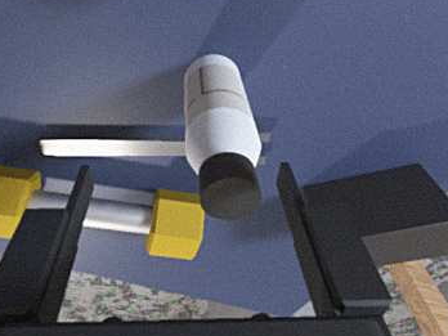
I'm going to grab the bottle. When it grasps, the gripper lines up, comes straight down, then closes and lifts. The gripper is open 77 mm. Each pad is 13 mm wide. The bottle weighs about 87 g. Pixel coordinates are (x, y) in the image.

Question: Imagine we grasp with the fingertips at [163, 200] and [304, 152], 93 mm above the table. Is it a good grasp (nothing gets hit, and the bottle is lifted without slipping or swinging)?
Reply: Yes.
